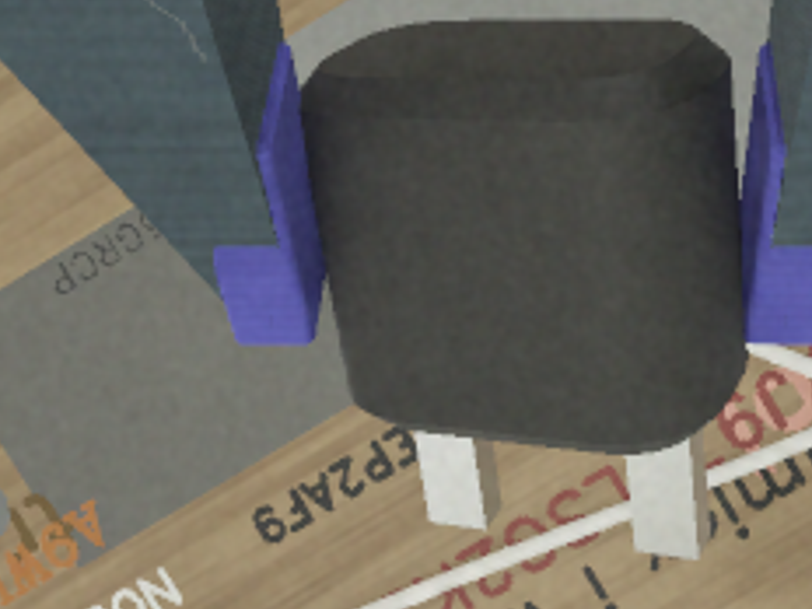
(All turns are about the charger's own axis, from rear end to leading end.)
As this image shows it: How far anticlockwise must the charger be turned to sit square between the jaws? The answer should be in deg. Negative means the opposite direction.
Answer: 21

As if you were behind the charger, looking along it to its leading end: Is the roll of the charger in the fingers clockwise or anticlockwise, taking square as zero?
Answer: clockwise

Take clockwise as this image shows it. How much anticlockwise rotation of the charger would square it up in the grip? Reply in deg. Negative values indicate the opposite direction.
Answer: 21

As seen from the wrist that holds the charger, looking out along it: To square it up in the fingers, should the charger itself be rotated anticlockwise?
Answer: yes
